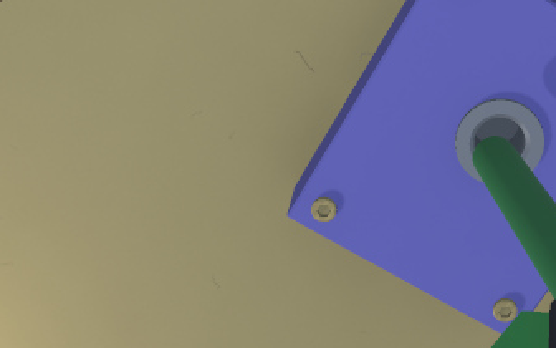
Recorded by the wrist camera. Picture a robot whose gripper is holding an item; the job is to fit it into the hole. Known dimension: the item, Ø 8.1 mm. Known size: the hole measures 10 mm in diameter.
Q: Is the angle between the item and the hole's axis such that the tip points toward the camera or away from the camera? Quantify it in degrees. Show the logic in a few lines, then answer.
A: Tip at x=494, y=157
30 mm back along its center line: x=529, y=209
If it were straight, that would be at x=504, y=217
The difference has a component of 2.0 px toward the camera
At about 5.71 px/mm, that's 2.0 / 5.71 = 0.4 mm
Its rear end leans asin(0.4 / 30) = 1° that way, so its tip points away from the camera
=> away, 1°
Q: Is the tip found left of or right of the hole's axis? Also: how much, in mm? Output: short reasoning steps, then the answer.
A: Tip at x=494, y=157, hole at x=499, y=143
Gap along the axis ≈ 8.7 mm
Pushed straight in, it lands at x=491, y=142
Its miss has a component of 8.0 px left
Scale that way ≈ 5.21 px/mm
Offset = 8.0 / 5.21 = 1.5 mm
=> left, 1.5 mm
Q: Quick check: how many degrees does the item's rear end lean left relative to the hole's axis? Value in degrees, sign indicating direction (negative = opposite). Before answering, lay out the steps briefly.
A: Tip at x=494, y=157
30 mm back along its center line: x=529, y=209
If it were straight, that would be at x=504, y=217
The difference has a component of 25.6 px right
At about 6.16 px/mm, that's 25.6 / 6.16 = 4.2 mm
Its rear end leans asin(4.2 / 30) = 8° that way, so its tip points left
=> -8
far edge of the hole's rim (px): x=504, y=167
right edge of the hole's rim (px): x=525, y=138
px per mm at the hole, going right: 5.2
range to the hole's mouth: 23.2 cm
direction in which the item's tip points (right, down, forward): [-0.15, -0.39, 0.91]
